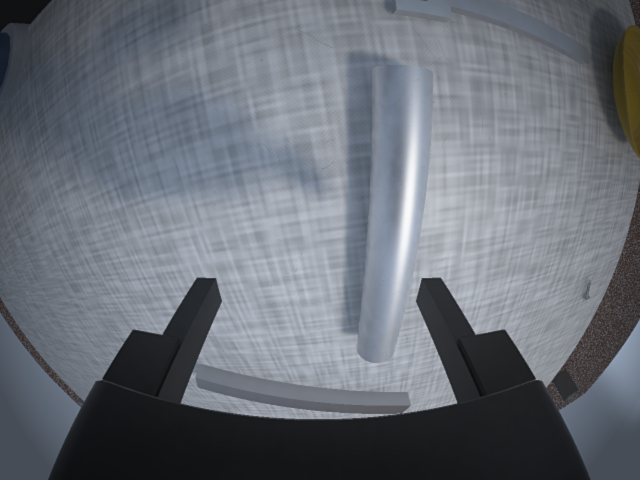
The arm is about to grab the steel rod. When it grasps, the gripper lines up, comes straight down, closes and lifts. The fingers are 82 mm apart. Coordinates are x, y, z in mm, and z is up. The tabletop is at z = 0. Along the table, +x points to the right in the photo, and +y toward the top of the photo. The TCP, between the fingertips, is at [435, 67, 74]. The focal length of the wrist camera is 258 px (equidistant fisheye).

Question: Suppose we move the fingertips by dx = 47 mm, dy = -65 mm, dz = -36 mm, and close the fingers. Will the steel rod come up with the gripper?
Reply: No.

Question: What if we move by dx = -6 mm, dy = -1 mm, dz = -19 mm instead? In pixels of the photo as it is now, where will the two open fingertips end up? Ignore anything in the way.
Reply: [220, 265] and [392, 265]

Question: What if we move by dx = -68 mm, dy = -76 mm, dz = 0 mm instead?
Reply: [158, 370] and [274, 388]

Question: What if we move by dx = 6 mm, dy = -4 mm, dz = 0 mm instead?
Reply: [234, 297] and [428, 295]

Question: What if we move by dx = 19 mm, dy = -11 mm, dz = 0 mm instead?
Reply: [266, 309] and [450, 304]
